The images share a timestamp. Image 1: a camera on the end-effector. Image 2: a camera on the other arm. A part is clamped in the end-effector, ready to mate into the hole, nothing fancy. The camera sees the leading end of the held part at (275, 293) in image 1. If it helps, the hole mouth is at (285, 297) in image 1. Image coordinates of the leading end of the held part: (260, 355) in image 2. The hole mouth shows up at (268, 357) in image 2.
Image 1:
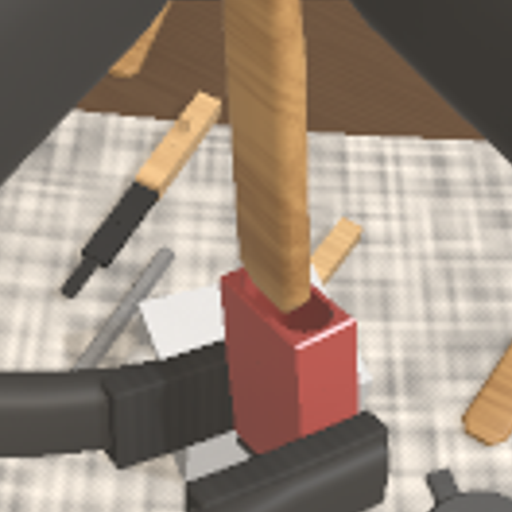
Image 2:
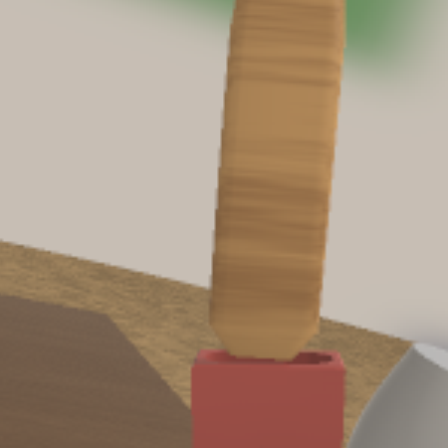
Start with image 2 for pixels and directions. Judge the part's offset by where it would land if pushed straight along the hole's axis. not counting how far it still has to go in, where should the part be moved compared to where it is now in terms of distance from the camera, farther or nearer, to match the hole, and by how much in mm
farther, 1 mm
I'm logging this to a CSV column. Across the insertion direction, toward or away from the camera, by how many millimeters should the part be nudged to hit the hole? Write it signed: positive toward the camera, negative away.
-1
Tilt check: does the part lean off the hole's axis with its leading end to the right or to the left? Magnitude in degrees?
Left, 4 degrees
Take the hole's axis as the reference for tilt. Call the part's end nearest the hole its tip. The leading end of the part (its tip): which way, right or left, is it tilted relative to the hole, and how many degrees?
Left, 4°
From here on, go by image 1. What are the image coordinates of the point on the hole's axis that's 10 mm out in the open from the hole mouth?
(281, 244)
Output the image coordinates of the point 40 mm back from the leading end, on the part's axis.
(264, 67)
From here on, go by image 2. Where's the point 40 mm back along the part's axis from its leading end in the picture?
(284, 62)
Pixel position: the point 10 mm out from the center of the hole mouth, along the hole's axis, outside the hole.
(269, 285)
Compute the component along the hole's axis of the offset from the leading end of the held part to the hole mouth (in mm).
0 mm
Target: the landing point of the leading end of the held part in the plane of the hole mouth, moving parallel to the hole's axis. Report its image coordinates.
(260, 358)
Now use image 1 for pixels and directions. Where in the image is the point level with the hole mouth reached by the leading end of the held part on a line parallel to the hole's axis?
(275, 296)
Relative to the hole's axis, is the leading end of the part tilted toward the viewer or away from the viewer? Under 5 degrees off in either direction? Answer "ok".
ok
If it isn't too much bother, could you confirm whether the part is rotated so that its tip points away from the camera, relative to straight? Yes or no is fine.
Yes
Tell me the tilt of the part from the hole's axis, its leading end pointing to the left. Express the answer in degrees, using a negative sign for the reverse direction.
1
